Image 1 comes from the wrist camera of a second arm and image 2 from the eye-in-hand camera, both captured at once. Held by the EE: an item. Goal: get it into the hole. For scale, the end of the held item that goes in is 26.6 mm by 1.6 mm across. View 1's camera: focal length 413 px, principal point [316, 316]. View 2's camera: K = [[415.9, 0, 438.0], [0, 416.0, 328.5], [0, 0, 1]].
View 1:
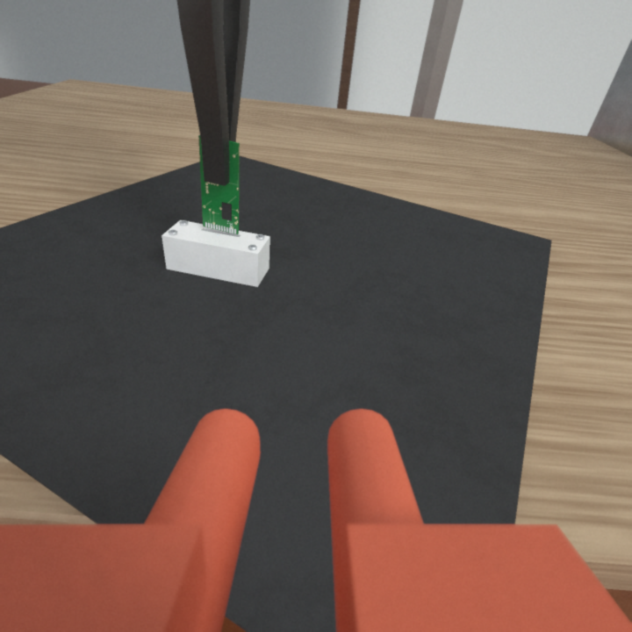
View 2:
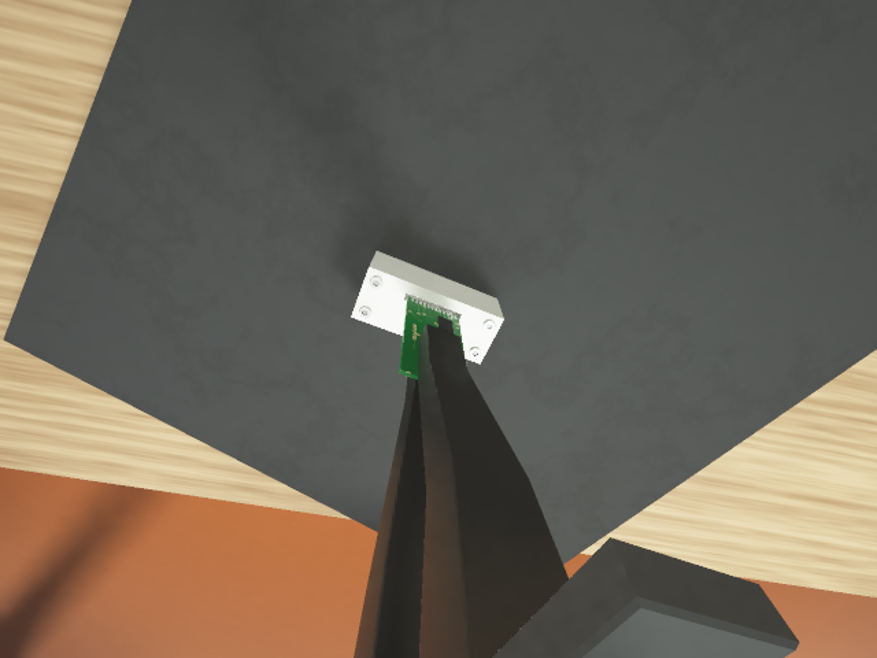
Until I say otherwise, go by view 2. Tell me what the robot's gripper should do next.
Roll the item 2° counterclockwise, as seen from its tail end. Then guide it straight in.
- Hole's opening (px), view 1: [220, 232]
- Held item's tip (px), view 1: [220, 230]
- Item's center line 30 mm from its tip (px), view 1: [219, 189]
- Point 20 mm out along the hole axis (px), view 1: [219, 205]
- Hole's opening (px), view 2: [432, 307]
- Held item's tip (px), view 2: [433, 307]
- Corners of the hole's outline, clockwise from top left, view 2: [406, 293], [461, 314], [458, 321], [403, 299]
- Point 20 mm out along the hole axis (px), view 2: [432, 325]
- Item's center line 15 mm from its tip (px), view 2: [433, 322]
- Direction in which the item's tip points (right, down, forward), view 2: [-0.03, -0.47, 0.88]
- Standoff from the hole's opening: 2 mm
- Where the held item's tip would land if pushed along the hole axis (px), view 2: [433, 306]
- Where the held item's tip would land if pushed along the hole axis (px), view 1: [220, 232]
